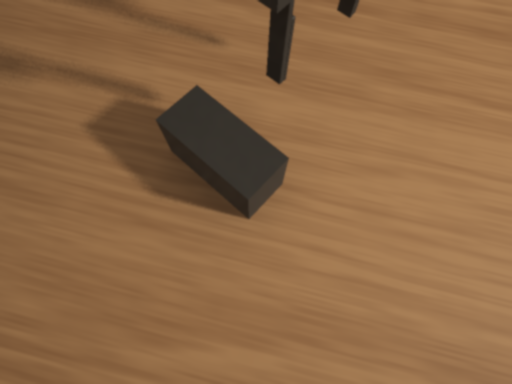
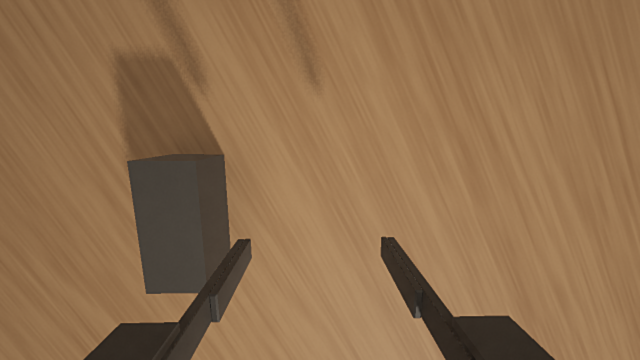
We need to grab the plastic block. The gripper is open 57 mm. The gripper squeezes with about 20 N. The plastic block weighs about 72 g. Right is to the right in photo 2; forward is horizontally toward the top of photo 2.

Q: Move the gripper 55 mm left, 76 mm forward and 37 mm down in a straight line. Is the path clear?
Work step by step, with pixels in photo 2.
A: Path of the gripper's tip: (316, 247) to (210, 82)
Height above the table: 51 mm to 14 mm
After 40 mm, a finger hits the plastic block at (195, 167).
Answer: No.
